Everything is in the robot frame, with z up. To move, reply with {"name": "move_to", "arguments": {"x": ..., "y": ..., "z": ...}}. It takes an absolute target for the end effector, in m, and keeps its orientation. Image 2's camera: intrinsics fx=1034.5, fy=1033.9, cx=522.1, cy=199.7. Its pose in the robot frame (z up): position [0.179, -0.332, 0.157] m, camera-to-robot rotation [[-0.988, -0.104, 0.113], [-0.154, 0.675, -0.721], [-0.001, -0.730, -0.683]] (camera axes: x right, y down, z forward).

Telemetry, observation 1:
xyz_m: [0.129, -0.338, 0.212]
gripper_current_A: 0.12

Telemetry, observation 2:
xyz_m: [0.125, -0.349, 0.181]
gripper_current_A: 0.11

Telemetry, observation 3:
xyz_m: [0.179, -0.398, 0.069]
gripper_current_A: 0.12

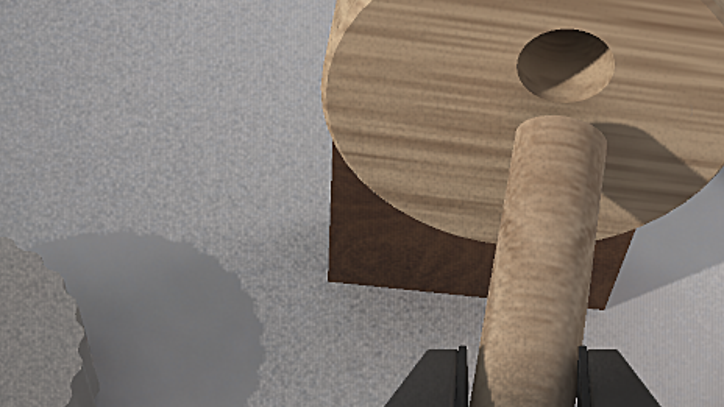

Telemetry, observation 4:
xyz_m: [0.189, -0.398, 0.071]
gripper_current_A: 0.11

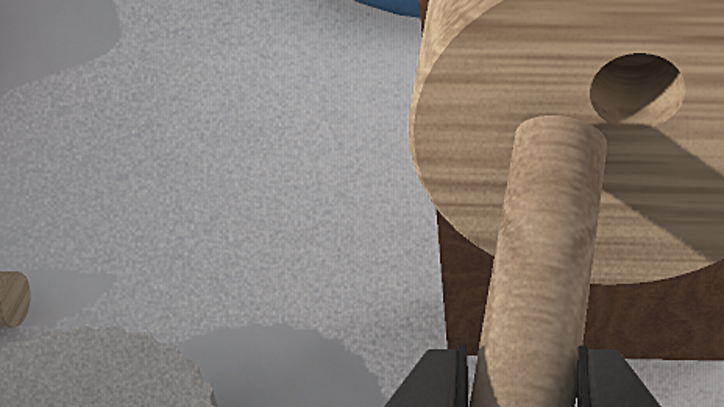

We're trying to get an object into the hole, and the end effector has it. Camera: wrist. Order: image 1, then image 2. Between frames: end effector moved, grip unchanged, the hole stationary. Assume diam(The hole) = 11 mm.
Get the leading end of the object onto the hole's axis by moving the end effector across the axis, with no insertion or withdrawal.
{"name": "move_to", "arguments": {"x": 0.180, "y": -0.399, "z": 0.076}}
